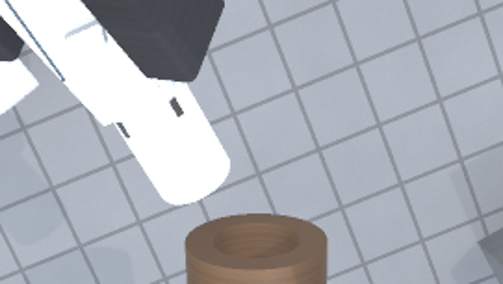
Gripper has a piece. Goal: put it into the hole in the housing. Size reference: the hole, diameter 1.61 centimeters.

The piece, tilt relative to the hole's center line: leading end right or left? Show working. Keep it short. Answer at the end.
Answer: Leading end at (196, 180)
20 mm back along its center line: (143, 91)
If it were straight, that would be at (192, 71)
The difference has a component of 48.4 px left
At about 5.86 px/mm, that's 48.4 / 5.86 = 8.3 mm
Its tail end leans asin(8.3 / 20) = 25° that way, so its leading end points right
Answer: Right

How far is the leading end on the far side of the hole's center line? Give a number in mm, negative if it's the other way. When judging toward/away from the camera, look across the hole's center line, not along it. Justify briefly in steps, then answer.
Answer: Leading end at (196, 180), hole at (256, 239)
Gap along the axis ≈ 9.2 mm
Pushed straight in, it lands at (198, 227)
Its miss has a component of 14.4 px away from the camera
Scale that way ≈ 2.12 px/mm
Offset = 14.4 / 2.12 = 6.8 mm
Answer: 6.8

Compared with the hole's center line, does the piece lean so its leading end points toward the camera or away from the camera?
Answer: Away

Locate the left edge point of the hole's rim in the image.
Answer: (211, 241)

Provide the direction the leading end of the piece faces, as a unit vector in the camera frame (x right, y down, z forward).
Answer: [0.41, 0.73, 0.55]

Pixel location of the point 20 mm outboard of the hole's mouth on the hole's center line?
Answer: (254, 132)

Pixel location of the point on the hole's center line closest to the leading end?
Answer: (255, 191)

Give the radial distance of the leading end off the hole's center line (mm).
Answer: 12.4 mm
